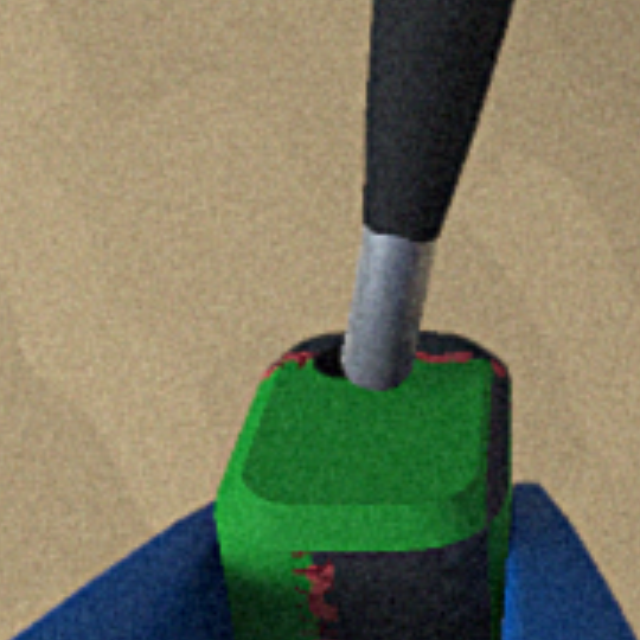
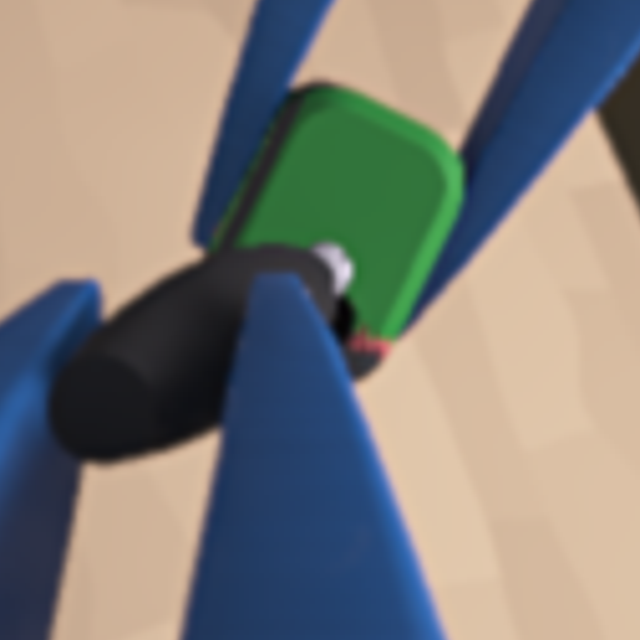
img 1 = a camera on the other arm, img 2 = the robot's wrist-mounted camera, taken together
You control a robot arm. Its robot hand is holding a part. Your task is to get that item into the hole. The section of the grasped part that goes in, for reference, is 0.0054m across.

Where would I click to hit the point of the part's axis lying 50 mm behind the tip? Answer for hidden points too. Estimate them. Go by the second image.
[232, 327]
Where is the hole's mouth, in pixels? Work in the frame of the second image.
[326, 318]
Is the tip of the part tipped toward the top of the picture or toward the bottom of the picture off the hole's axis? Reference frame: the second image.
down
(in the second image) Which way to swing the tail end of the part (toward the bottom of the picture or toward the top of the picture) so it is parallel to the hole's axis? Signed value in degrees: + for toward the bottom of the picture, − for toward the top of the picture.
4
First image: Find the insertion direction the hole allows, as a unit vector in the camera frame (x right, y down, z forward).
[0.00, 0.88, 0.47]
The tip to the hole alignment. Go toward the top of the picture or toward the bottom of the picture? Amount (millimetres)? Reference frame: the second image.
down, 4.9 mm
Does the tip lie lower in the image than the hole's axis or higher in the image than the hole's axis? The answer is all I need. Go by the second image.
higher
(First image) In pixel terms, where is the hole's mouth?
[351, 359]
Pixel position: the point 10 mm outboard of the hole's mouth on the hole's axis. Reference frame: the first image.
[342, 246]
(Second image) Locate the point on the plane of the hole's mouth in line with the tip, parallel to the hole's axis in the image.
[323, 268]
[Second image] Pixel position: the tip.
[324, 270]
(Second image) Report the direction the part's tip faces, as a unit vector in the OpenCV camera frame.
[0.11, 0.07, 0.99]
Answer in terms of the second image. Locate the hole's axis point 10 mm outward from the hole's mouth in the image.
[335, 337]
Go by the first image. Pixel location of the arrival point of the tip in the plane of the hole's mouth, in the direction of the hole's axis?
[375, 386]
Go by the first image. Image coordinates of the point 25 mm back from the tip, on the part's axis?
[432, 59]
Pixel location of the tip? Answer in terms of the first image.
[375, 375]
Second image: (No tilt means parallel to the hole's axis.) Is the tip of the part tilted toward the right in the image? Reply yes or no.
yes
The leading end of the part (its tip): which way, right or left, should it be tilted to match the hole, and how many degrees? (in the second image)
Left, 12°
